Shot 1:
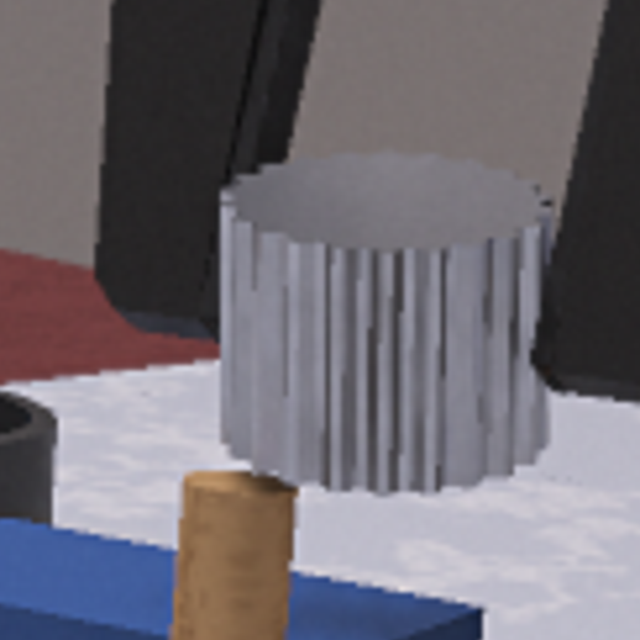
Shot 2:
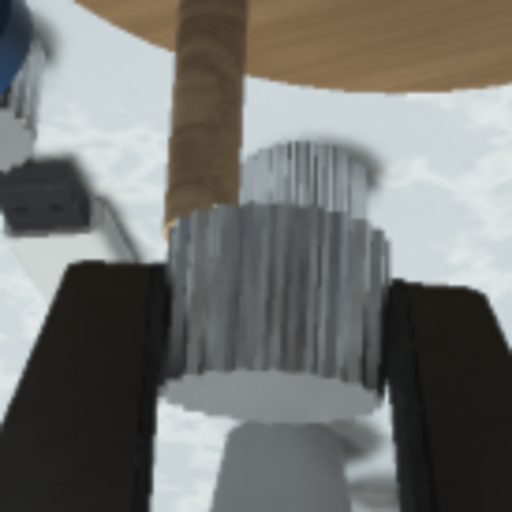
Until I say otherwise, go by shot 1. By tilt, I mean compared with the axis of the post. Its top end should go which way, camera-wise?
Away from the camera.
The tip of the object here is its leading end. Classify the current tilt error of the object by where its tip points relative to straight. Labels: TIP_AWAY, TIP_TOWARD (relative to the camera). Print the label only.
TIP_AWAY
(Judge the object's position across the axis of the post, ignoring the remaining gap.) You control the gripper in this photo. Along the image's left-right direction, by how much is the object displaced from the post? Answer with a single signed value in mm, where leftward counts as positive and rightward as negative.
-8.2 mm
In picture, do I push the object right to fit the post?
No
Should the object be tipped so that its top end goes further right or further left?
right
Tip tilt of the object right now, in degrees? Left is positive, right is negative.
-4°
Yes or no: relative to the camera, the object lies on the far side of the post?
Yes
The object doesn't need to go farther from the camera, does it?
No, it doesn't.
